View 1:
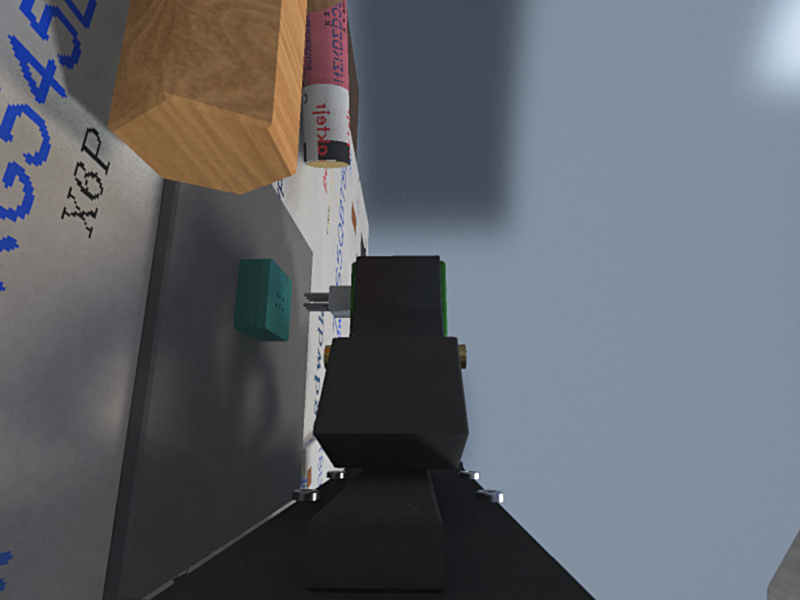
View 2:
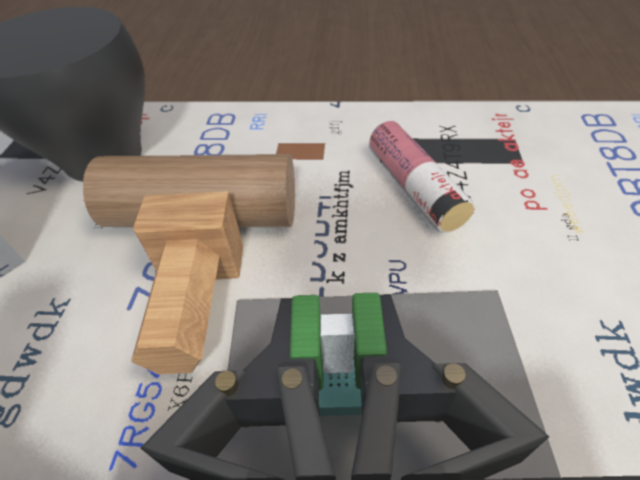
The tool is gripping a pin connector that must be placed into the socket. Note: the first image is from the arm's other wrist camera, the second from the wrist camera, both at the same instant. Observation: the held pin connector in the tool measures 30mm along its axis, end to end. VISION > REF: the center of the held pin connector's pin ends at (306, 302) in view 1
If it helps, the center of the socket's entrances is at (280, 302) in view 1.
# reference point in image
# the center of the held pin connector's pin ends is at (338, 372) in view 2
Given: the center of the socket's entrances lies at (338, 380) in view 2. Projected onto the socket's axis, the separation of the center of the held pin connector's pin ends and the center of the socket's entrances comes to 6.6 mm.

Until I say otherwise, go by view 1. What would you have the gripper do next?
It's lined up and straight, so slide it straight in.
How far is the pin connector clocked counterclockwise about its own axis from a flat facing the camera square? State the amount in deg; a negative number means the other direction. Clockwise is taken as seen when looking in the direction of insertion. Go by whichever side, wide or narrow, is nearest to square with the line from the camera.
-14.6
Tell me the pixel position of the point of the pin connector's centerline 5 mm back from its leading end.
(326, 302)
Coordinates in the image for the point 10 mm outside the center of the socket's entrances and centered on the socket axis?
(320, 302)
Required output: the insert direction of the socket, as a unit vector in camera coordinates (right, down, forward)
[-1.00, 0.01, 0.03]
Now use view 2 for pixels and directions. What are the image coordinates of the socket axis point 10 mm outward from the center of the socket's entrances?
(338, 367)
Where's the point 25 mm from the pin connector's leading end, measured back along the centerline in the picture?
(337, 332)
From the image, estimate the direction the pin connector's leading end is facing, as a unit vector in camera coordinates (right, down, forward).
[0.04, 0.66, 0.75]
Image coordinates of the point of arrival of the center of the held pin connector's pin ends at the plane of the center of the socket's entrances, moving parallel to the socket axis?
(338, 380)
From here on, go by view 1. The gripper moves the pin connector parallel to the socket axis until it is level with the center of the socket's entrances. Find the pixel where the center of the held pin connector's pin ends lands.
(280, 302)
